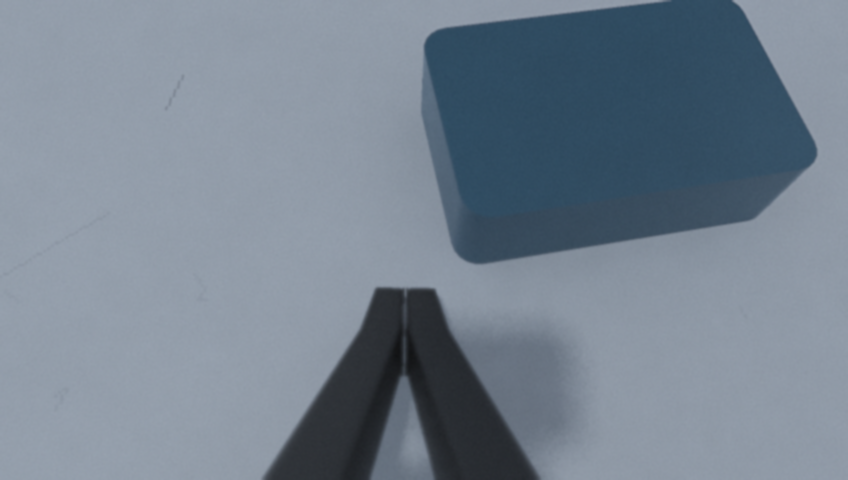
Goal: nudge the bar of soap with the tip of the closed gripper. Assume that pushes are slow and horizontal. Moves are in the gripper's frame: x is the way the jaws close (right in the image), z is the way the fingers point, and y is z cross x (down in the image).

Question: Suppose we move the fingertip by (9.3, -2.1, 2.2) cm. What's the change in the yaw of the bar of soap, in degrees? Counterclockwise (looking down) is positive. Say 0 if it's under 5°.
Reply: 0

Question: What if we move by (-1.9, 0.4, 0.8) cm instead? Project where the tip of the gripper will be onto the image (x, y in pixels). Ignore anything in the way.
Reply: (323, 309)

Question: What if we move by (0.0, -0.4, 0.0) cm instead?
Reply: (405, 295)

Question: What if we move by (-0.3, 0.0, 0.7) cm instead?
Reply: (392, 297)

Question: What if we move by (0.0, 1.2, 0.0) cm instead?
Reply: (404, 358)

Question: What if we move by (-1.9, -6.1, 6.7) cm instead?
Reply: (342, 20)
